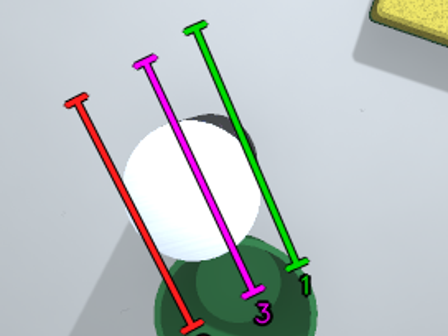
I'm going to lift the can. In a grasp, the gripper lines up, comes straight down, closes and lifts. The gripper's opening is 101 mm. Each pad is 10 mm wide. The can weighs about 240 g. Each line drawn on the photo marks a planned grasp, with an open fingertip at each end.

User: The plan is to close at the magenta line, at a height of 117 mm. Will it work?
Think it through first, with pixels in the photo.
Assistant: Open fingertips: (145, 61) and (253, 292)
Way in: clear.
The fingers overlap it by 17 mm from their tips.
Width at the pads: 52 mm
Once gripped, the pads press on it head-on.
Weight: about 240 g
Center of mass: (204, 174), 4 mm horizontally from the middle of where it's gripped
The pads can hold that.
Answer: Yes.
